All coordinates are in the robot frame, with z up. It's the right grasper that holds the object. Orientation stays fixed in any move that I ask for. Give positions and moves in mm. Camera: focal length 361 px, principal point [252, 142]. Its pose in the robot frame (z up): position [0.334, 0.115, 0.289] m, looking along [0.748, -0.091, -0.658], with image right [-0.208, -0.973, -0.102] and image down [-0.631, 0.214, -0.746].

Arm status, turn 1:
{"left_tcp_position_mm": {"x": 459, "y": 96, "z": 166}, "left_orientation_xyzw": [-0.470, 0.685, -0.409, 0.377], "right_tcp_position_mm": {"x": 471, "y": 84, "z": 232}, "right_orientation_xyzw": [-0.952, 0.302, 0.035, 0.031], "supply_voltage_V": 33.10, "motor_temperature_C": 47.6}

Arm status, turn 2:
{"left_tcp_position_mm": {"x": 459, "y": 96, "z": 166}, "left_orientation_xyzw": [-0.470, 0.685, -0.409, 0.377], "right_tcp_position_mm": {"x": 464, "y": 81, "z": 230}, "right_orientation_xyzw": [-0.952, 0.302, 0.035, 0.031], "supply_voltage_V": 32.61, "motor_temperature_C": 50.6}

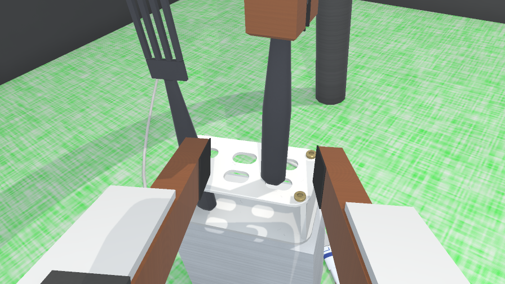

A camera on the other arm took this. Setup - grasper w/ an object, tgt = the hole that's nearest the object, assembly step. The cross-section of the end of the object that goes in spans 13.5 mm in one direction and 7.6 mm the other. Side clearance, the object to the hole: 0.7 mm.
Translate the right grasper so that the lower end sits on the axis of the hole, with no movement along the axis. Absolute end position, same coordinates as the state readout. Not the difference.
{"x": 463, "y": 78, "z": 230}

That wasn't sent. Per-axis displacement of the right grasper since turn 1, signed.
{"x": -7, "y": -3, "z": -2}

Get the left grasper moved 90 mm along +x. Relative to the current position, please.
{"x": 90, "y": 0, "z": 0}
